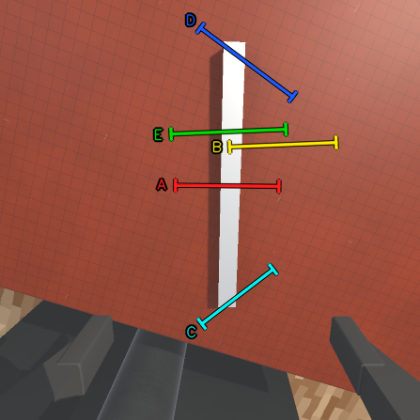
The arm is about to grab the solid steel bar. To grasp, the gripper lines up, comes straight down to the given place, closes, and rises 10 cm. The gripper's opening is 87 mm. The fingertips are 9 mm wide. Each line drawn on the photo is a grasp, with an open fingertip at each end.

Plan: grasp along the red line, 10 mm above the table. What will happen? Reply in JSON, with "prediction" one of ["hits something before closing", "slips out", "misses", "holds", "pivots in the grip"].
{"prediction": "holds"}
